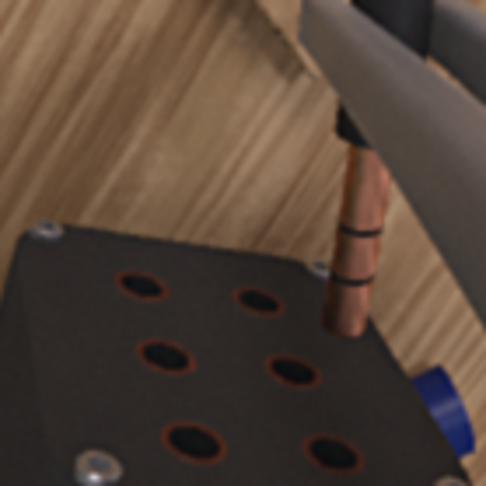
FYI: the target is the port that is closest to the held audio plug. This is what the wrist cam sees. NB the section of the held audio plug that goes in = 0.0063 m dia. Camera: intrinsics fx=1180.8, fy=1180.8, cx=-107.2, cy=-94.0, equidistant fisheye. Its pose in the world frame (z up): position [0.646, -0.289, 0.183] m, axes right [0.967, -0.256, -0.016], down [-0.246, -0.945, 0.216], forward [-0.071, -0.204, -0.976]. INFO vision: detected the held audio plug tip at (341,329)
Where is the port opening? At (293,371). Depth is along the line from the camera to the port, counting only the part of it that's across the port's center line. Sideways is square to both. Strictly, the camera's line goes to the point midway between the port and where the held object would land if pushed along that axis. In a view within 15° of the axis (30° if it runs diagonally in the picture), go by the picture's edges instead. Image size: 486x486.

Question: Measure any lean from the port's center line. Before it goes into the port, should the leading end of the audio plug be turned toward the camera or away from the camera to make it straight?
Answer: toward
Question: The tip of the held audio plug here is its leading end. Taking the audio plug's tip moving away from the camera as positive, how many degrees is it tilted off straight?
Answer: 6°
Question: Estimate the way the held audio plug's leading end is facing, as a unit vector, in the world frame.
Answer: [-0.26, -0.97, -0.01]
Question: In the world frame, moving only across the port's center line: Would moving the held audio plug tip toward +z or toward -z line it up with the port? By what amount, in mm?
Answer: -z, 4 mm
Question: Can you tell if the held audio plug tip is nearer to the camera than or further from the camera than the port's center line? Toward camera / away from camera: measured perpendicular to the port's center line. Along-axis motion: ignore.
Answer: Nearer
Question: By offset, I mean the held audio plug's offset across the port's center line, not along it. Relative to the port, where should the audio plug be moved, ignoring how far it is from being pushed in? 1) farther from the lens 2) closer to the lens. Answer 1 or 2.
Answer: 1
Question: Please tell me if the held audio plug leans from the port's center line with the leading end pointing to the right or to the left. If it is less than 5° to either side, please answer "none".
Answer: Right
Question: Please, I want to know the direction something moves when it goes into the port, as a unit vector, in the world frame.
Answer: [-0.45, -0.90, 0.00]
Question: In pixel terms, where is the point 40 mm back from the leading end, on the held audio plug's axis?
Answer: (384,61)
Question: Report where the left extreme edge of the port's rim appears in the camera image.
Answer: (270,362)
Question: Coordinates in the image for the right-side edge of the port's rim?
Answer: (315,379)
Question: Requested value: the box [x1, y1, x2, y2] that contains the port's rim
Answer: [270, 357, 315, 385]
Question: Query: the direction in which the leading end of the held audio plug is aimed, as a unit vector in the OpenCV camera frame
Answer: [0.00, 0.97, 0.22]
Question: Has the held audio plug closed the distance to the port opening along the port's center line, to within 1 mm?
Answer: No
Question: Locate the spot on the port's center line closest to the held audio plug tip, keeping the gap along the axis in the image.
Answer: (316,313)
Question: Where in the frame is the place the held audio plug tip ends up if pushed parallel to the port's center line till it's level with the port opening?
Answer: (316,388)
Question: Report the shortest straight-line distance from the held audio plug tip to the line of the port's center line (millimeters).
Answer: 5 mm
